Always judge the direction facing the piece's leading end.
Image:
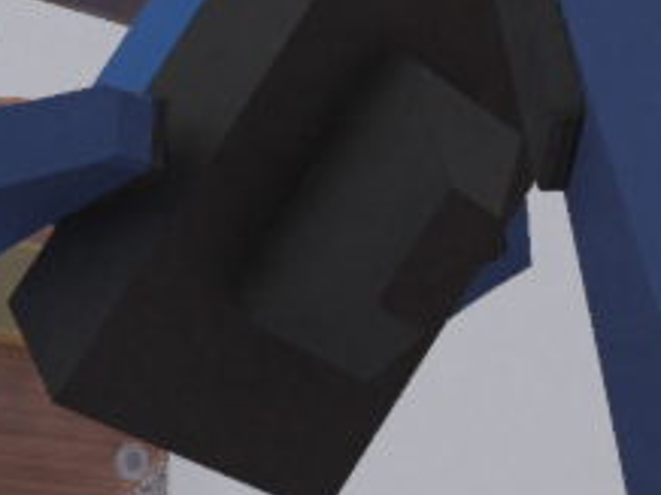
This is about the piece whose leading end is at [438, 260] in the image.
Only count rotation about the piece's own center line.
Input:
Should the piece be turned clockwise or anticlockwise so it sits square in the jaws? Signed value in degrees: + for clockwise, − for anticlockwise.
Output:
-14
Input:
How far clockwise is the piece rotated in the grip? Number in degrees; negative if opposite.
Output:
14
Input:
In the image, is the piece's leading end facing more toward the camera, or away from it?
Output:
toward
